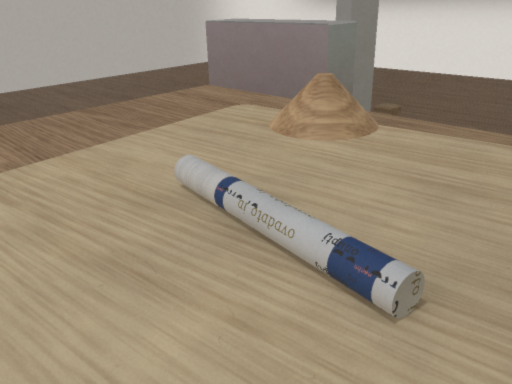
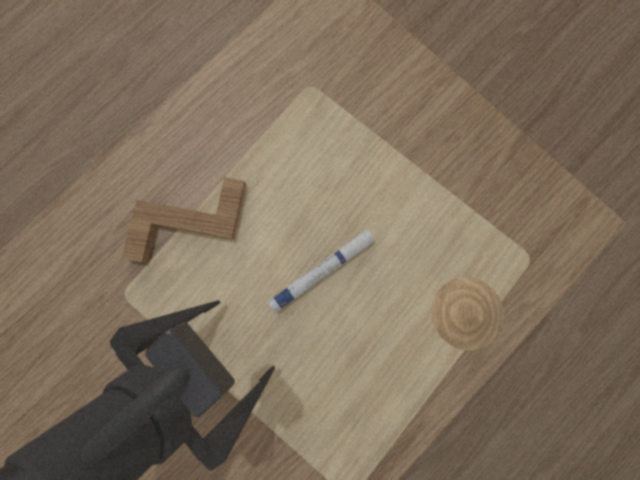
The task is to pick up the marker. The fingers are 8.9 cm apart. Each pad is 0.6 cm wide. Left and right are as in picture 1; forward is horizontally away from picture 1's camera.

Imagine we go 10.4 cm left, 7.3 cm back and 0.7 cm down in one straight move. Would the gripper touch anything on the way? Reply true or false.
true
